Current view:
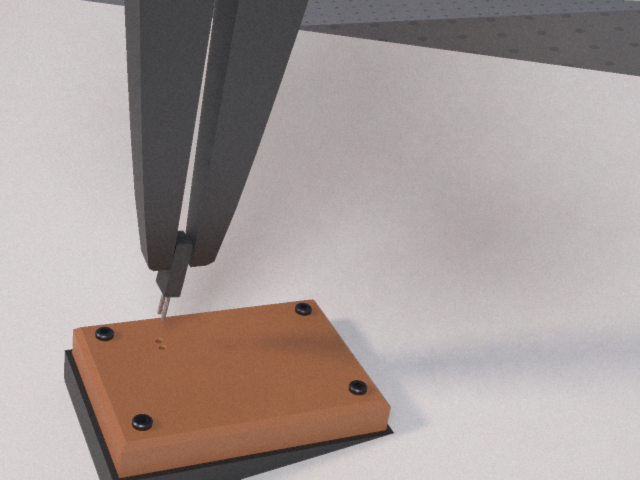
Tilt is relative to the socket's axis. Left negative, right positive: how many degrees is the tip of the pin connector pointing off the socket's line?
-8°
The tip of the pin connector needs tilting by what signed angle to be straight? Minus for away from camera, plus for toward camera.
-3°
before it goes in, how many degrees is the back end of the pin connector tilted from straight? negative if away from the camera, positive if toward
-3°
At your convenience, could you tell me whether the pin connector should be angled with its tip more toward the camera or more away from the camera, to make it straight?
Away
